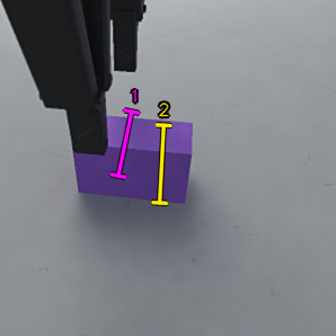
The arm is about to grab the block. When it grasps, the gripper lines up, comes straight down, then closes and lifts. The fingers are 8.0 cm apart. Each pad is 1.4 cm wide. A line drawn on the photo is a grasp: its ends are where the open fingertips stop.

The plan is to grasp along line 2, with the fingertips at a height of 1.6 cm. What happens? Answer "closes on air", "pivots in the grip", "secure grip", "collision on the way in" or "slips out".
secure grip
